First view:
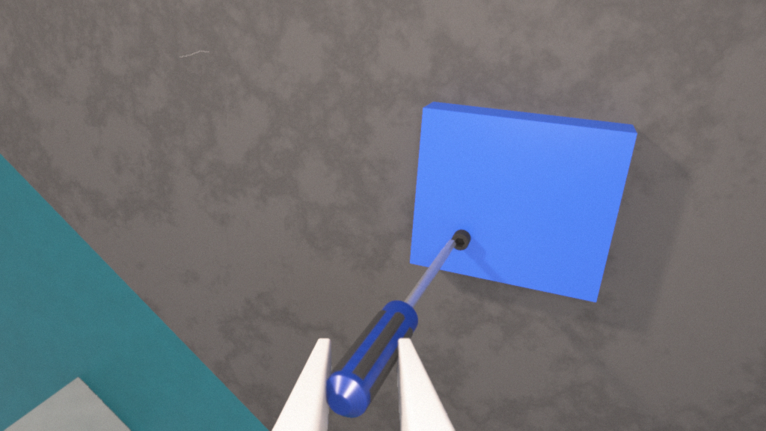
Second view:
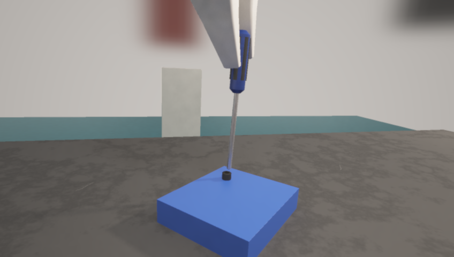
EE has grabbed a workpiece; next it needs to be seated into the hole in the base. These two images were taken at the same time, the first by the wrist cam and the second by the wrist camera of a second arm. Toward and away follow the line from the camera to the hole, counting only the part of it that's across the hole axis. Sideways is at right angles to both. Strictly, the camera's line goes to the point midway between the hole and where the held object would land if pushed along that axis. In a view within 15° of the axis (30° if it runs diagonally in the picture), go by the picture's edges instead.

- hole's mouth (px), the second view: [226, 172]
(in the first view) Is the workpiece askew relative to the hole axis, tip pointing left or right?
right
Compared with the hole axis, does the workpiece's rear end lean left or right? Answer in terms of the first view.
left
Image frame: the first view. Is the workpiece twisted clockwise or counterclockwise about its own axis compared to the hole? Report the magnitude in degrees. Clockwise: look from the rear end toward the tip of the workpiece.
Unclear from this view: somewhere between 13 degrees clockwise and 17 degrees counterclockwise. I'd look again from closer, or from another side.
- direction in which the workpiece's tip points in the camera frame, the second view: [-0.09, 0.97, 0.21]
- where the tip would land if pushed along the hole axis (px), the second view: [228, 171]
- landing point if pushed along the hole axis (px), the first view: [453, 241]
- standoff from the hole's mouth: 0.0024 m
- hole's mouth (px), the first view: [459, 242]
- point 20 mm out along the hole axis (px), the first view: [449, 262]
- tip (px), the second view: [228, 168]
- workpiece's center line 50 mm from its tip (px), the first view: [415, 295]
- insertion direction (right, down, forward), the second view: [-0.05, 0.97, 0.23]
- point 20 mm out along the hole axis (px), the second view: [228, 149]
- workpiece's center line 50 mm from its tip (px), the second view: [235, 108]
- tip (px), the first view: [451, 243]
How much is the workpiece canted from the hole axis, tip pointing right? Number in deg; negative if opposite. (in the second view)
-2
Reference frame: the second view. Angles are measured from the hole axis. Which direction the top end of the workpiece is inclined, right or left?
It is inclined to the right.
